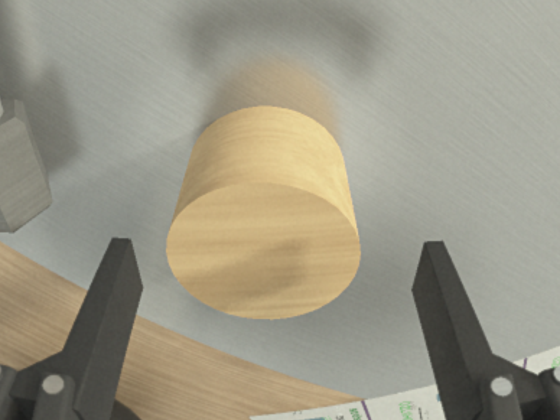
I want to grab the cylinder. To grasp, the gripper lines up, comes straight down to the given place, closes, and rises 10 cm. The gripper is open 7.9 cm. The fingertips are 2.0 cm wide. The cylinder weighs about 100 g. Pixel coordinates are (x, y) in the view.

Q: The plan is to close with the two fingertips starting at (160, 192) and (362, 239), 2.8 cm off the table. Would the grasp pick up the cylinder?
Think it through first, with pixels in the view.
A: Way in: clear.
The fingers overlap it by 2.2 cm from their tips.
Width at the pads: 6.5 cm
Once gripped, the pads press on it head-on.
Weight: about 100 g
Center of mass: (264, 213), 0.0 cm horizontally from the middle of where it's gripped
The pads can hold that.
Answer: Yes.
